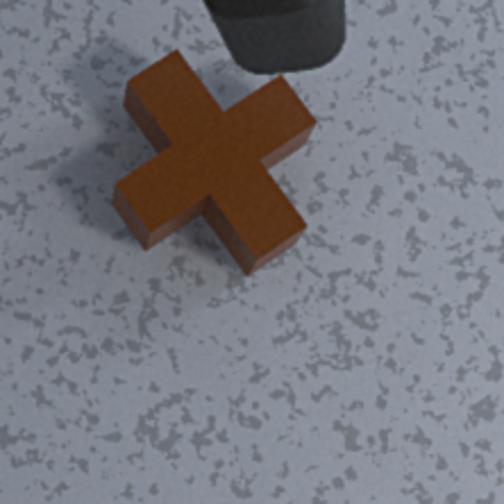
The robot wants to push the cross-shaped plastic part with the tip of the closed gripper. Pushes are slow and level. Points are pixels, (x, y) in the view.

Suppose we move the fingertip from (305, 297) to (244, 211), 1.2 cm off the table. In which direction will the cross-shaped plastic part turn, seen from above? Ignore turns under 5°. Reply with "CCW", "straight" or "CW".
straight
